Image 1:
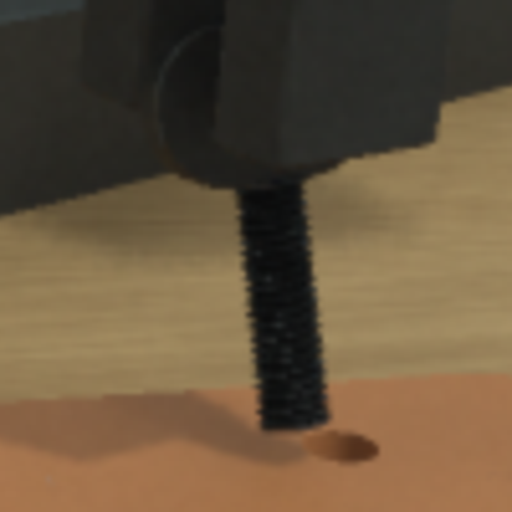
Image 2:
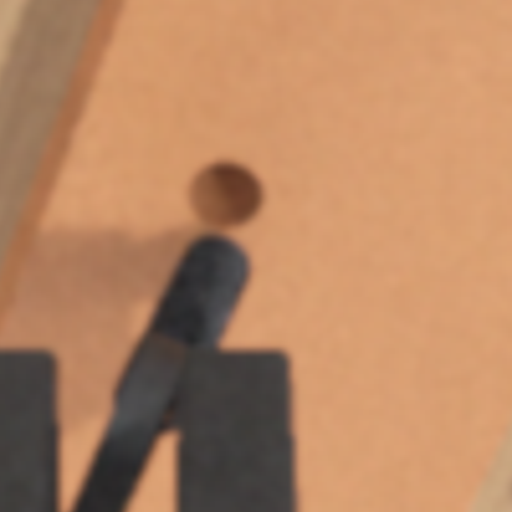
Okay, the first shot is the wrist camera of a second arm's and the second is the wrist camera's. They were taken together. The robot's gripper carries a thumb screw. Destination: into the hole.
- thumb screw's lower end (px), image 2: (218, 262)
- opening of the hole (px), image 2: (225, 195)
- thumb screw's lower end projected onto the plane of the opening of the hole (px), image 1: (292, 455)
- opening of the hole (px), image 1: (340, 446)
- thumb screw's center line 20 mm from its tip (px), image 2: (147, 408)
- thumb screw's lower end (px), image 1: (295, 424)
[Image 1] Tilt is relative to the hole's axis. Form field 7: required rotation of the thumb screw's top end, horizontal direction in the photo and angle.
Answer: Right, 12°
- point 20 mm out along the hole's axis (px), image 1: (365, 208)
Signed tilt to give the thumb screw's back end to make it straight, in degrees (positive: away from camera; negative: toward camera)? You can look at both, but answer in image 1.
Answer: -9°
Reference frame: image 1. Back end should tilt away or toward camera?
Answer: toward
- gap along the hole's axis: 2.6 mm
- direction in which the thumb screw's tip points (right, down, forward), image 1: [0.11, 0.99, 0.04]
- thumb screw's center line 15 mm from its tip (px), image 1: (274, 236)
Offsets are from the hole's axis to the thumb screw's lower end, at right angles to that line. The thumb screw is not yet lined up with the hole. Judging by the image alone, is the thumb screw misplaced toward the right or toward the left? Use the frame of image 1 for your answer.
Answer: Toward the left
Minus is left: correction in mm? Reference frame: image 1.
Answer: 3.7 mm
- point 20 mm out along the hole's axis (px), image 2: (225, 331)
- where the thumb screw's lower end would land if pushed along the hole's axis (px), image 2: (218, 245)
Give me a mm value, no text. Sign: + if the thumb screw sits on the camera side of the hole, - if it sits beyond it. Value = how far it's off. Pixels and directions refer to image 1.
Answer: 2.9
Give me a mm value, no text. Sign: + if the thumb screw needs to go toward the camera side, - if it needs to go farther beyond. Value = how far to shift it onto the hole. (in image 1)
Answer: -2.9
